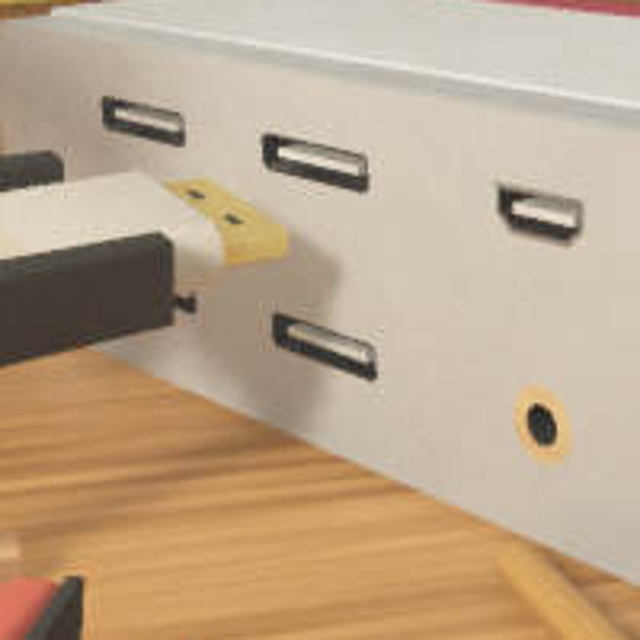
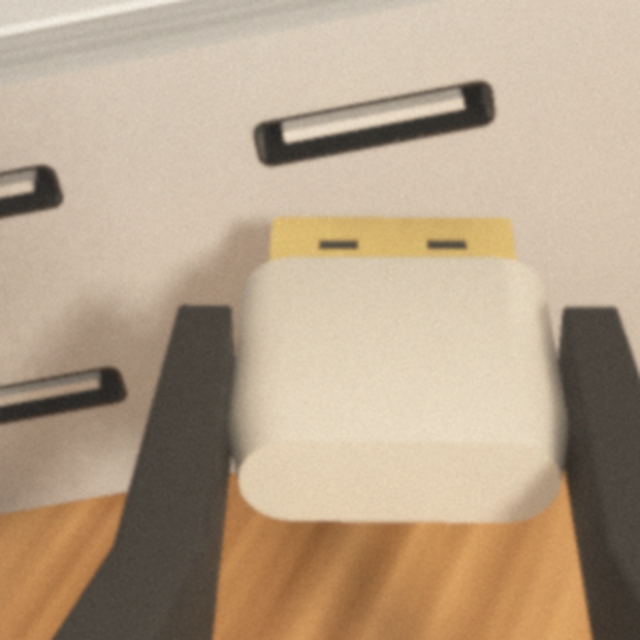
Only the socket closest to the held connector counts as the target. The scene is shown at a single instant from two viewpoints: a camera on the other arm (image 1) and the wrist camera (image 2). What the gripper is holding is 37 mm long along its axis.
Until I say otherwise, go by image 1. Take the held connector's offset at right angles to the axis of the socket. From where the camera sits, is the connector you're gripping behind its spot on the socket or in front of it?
Behind
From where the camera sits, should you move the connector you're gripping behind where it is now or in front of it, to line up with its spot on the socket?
In front
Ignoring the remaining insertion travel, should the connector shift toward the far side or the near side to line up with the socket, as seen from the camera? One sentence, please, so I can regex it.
It should shift toward the near side.
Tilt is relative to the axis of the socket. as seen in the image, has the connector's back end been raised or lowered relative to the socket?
it's been raised.
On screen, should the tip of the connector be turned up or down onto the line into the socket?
up
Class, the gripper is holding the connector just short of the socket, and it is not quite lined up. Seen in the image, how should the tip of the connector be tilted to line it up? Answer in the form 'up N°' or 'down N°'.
up 2°
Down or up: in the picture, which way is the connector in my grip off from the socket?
down
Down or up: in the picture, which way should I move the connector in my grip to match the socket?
up
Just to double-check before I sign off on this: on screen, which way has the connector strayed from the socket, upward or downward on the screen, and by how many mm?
Downward, 6 mm
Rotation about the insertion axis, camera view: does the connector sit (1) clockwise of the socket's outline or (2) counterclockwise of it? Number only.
1
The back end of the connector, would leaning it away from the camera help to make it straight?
No
